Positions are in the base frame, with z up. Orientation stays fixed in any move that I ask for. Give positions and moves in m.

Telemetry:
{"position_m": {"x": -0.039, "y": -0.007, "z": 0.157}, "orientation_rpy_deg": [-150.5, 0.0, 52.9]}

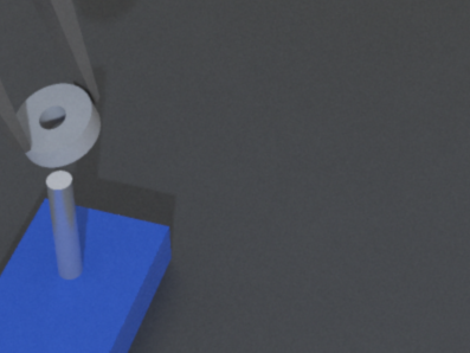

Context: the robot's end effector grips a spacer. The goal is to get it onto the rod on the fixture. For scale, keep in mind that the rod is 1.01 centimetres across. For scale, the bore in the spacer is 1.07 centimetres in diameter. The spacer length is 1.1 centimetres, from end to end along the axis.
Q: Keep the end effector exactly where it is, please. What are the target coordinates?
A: {"x": -0.039, "y": -0.007, "z": 0.157}
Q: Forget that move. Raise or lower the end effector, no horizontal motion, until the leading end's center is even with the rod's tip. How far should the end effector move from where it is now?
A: {"x": 0.000, "y": 0.000, "z": -0.030}
